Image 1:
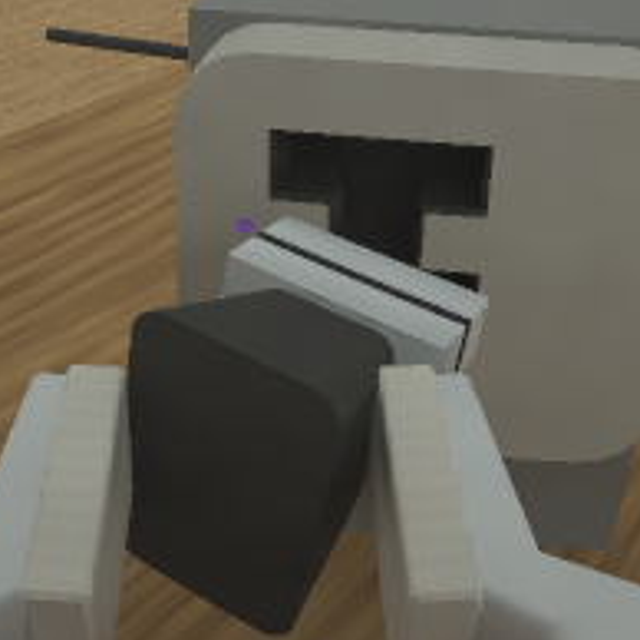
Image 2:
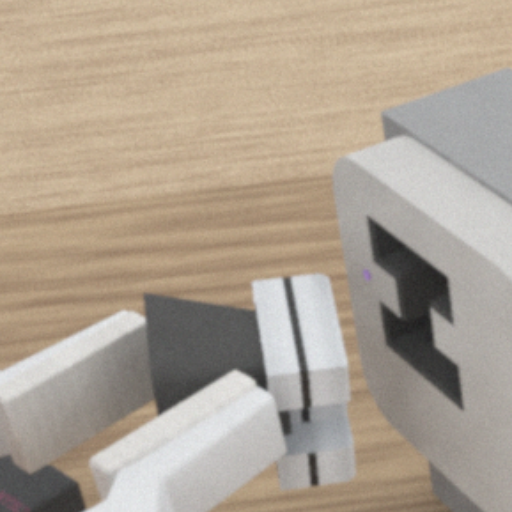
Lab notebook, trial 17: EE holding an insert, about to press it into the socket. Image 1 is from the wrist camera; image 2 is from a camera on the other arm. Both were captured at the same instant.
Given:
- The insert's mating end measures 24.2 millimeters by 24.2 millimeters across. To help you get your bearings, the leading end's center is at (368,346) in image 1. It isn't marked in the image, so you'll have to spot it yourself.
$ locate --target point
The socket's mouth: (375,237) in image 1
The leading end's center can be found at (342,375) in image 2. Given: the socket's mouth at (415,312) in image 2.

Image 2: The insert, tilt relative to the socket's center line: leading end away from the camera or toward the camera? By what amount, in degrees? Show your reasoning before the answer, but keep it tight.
If it were straight, the insert would be seen about 71° from end-on
It's seen about 86° from end-on
Its tail end leans 86 - 71 = 15° away from the camera, so its leading end points toward the camera
So: toward, 15°
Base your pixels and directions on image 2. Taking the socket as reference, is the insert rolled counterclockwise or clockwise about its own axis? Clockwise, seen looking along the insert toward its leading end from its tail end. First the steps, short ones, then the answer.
Across its leading end, its midline runs from (338,320) to (346,428)
Matched to the socket, that would run from (336,315) to (347,433)
So it's rolled about 7° clockwise
So: clockwise
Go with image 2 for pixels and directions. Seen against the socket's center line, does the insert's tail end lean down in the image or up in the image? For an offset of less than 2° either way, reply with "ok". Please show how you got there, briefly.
Leading end at (342,375)
20 mm back along its center line: (218,391)
If it were straight, that would be at (231,422)
The difference has a component of 33.2 px up in the image
At about 6.28 px/mm, that's 33.2 / 6.28 = 5.3 mm
Its tail end leans asin(5.3 / 20) = 15° that way, so its leading end points down in the image
So: up
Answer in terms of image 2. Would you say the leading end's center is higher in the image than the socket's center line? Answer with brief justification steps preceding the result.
Leading end at (342,375), socket at (415,312)
Gap along the axis ≈ 15.3 mm
Pushed straight in, it lands at (422,342)
Its miss has a component of 30.1 px down in the image
Scale that way ≈ 6.03 px/mm
Offset = 30.1 / 6.03 = 5.0 mm
So: no
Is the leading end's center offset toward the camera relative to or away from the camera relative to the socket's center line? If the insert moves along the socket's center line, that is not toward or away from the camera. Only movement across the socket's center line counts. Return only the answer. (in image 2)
away
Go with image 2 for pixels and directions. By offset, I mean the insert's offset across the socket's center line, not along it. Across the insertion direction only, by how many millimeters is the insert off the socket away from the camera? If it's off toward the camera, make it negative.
+2.1 mm
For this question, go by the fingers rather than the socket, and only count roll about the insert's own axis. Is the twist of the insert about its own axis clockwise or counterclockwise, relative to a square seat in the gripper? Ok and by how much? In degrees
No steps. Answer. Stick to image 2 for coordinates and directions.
clockwise, 9°
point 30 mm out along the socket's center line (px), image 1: (341,386)
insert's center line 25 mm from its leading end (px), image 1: (242,460)
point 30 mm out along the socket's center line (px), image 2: (252,379)
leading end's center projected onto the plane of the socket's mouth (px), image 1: (382,275)
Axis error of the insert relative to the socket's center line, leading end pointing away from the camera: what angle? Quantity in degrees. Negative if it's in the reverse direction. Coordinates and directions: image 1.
1
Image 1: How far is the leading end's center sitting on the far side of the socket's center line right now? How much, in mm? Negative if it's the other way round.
5.1
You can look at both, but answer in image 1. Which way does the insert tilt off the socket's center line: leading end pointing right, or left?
right
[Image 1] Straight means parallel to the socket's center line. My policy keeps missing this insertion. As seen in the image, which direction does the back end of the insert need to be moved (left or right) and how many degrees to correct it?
Right, 22 degrees
